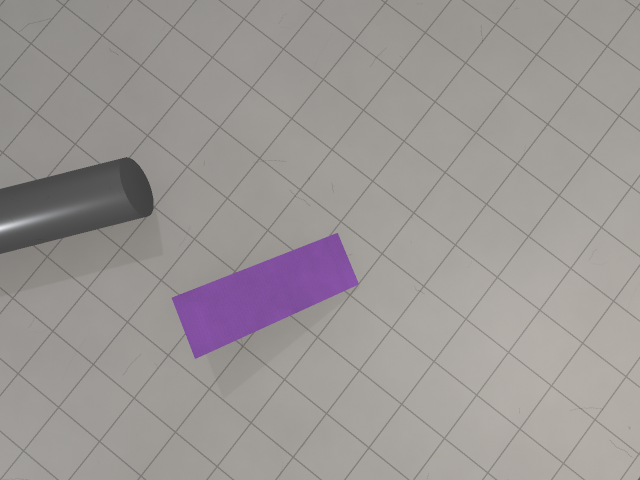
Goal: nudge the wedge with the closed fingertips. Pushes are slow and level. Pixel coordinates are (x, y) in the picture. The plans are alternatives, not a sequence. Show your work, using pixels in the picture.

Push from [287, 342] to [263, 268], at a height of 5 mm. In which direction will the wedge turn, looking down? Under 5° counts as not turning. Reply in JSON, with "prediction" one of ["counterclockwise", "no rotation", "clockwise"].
Center of mass: [252, 298]
Looking along the push, its line passes 13 mm right of the center of mass.
Pushing on the right turns it counterclockwise.
Answer: {"prediction": "counterclockwise"}

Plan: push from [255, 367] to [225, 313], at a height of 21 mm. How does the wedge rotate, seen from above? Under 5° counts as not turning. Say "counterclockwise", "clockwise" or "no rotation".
Center of mass: [252, 298]
Looking along the push, its line passes 18 mm left of the center of mass.
Pushing on the left turns it clockwise.
Answer: clockwise

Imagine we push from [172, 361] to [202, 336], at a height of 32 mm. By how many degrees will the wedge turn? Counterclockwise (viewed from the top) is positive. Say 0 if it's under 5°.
Center of mass: [252, 298]
The line of the push goes through the center of mass.
That leaves almost no lever to turn it.
Answer: 0

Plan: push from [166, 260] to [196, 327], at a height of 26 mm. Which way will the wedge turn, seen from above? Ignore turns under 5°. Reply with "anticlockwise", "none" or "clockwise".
Center of mass: [252, 298]
Looking along the push, its line passes 38 mm right of the center of mass.
Pushing on the right turns it counterclockwise.
Answer: anticlockwise

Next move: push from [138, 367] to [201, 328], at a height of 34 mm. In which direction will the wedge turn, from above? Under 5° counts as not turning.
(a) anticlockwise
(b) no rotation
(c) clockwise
Center of mass: [252, 298]
Looking along the push, its line passes 1 mm left of the center of mass.
That leaves almost no lever to turn it.
Answer: b

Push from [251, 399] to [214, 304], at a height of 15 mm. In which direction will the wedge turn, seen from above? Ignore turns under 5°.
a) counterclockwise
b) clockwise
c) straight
Center of mass: [252, 298]
Looking along the push, its line passes 25 mm left of the center of mass.
Pushing on the left turns it clockwise.
Answer: b
